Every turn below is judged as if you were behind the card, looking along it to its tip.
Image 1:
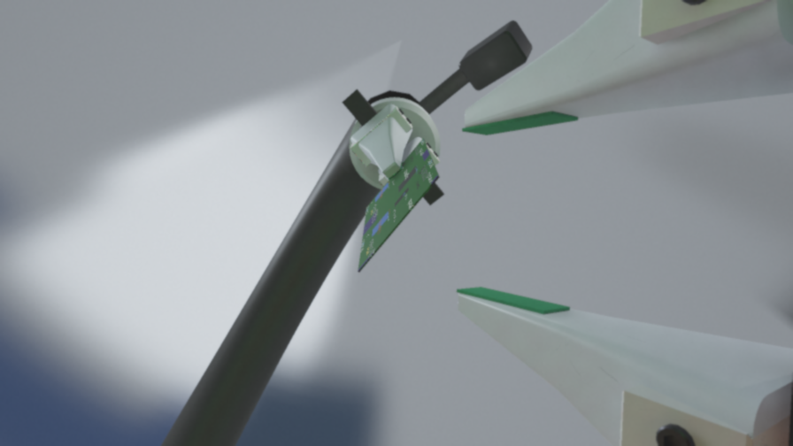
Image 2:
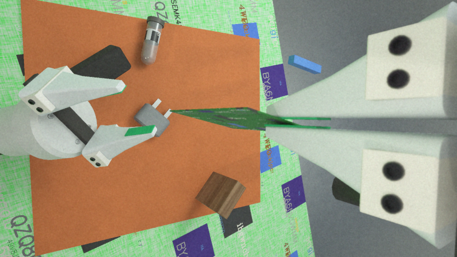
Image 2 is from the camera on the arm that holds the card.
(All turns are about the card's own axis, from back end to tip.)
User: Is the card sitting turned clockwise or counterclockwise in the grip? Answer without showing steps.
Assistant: Clockwise
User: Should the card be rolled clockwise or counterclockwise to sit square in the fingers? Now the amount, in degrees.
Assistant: 12.0° counterclockwise
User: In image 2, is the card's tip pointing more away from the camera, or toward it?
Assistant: Away
